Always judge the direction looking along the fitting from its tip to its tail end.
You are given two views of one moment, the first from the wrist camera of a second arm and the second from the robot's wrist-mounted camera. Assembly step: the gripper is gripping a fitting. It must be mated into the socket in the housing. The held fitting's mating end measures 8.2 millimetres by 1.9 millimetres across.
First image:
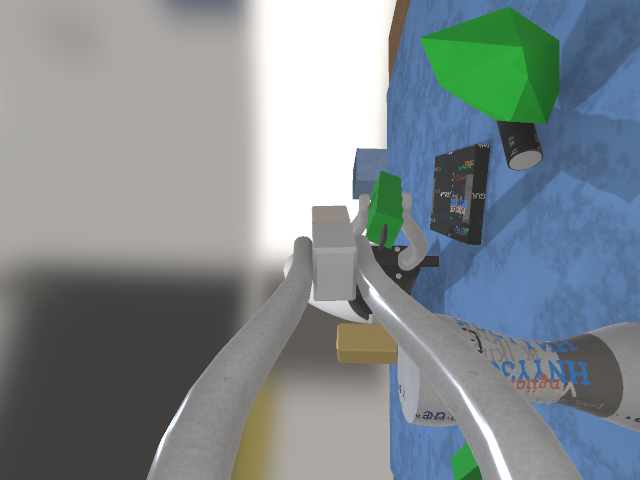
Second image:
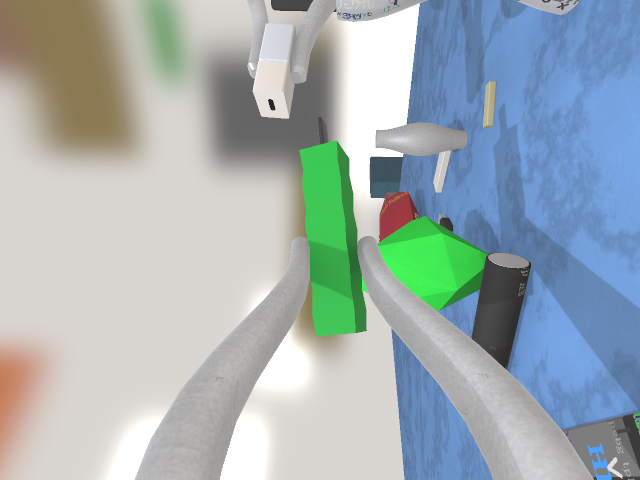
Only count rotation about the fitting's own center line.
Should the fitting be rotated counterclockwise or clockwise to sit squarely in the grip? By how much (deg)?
21° counterclockwise
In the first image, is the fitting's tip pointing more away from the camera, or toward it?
toward
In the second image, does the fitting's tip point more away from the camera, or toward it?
away
